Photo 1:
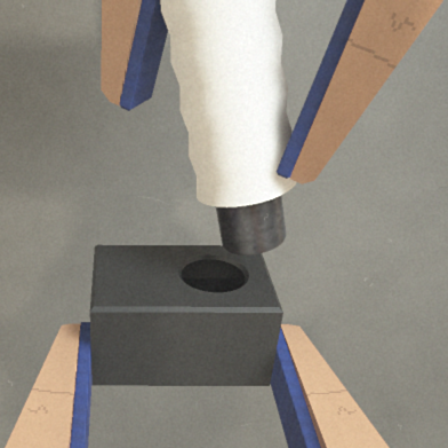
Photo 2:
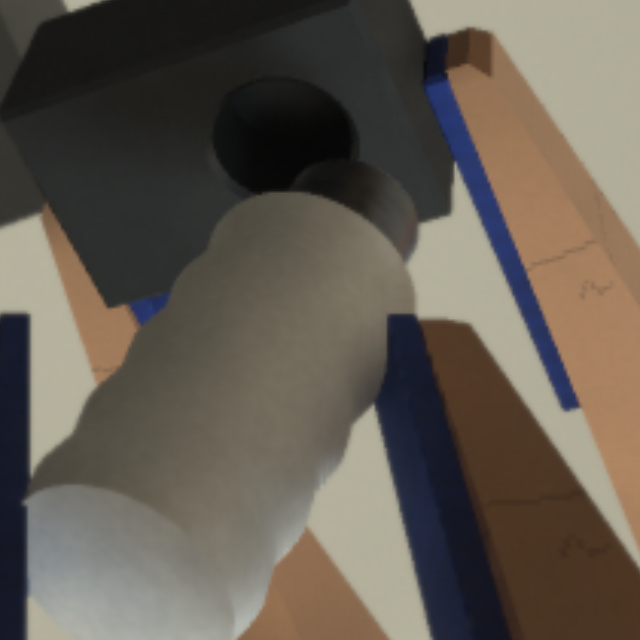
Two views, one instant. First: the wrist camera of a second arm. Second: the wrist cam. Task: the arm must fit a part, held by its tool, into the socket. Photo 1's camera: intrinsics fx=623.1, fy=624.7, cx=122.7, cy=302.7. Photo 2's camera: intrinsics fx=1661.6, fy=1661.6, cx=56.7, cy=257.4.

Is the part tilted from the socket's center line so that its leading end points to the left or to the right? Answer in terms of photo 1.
Right

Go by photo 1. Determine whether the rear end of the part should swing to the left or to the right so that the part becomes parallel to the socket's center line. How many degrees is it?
15 degrees right

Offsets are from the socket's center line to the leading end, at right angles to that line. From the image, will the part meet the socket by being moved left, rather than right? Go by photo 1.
Yes

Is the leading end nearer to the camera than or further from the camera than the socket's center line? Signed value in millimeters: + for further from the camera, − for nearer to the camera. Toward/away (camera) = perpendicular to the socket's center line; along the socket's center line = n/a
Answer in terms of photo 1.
-1.9

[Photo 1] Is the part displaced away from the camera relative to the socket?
No

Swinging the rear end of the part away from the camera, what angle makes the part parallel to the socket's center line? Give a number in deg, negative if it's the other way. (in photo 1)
-3

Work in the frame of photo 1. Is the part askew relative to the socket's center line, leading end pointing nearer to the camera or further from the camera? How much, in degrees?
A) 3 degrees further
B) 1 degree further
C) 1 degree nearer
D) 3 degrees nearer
D
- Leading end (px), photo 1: (254, 241)
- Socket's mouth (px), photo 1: (213, 272)
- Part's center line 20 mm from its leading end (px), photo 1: (235, 114)
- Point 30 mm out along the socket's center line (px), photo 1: (232, 92)
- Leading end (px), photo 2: (354, 215)
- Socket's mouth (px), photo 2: (281, 145)
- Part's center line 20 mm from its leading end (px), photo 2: (248, 379)
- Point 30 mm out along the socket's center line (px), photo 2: (227, 398)
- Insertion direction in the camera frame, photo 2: [0.22, -0.58, 0.78]
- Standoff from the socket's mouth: 7.9 mm
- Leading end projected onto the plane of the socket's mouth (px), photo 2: (362, 157)
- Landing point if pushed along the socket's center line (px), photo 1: (248, 283)

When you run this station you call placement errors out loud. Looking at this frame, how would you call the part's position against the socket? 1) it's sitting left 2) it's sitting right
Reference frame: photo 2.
2

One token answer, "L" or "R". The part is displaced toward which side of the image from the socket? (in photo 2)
R
